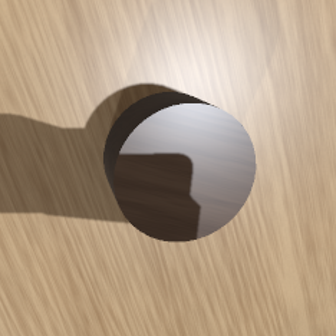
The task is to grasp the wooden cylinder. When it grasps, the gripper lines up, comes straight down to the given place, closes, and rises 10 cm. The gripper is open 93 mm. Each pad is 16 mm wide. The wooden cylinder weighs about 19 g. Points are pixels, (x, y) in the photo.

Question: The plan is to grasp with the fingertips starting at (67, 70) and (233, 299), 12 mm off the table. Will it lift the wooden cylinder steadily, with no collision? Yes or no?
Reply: Yes
